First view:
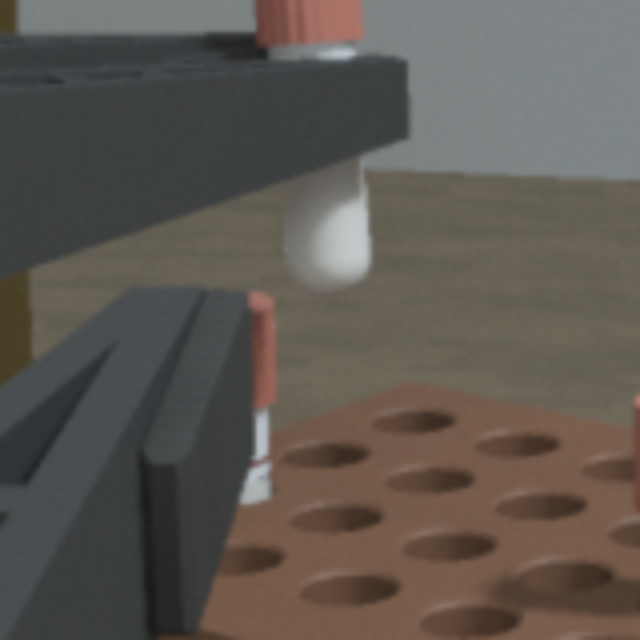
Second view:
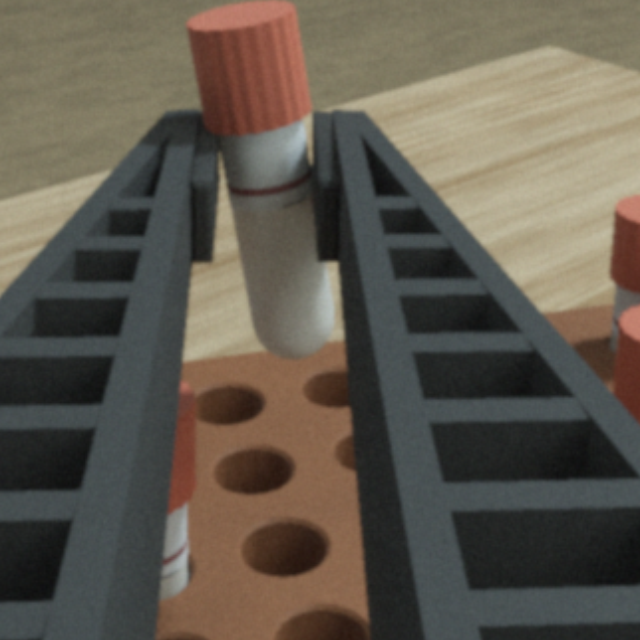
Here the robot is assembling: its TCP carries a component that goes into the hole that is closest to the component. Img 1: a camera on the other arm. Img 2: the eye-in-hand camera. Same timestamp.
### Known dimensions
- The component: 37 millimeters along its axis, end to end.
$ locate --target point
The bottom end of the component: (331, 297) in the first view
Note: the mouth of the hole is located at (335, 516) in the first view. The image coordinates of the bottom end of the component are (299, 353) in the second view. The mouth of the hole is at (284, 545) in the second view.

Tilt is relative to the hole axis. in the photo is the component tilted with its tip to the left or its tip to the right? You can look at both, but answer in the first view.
right
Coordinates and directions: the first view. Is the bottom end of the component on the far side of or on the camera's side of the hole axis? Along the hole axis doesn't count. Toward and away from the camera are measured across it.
Camera's side
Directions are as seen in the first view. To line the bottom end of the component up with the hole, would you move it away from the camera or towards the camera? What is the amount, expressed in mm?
1.7 mm away
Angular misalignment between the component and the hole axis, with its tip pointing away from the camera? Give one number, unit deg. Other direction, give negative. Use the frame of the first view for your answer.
-9
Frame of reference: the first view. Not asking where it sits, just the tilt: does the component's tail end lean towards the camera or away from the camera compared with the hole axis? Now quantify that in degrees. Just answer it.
9 degrees away
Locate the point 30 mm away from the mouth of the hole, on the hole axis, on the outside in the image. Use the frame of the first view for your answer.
(329, 243)
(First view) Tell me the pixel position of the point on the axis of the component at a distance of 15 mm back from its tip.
(319, 154)
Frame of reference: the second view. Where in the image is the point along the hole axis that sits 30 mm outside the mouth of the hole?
(286, 304)
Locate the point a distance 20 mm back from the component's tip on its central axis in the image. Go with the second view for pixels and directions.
(268, 178)
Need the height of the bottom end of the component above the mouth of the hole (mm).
24.6
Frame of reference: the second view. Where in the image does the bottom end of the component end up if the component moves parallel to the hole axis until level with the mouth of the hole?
(296, 550)
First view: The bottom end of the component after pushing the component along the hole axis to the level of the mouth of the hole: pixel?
(336, 521)
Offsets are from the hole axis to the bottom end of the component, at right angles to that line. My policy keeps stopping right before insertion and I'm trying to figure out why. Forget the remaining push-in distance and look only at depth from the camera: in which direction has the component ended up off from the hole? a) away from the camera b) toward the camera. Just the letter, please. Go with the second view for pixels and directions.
b
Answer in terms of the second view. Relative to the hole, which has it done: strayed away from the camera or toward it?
toward
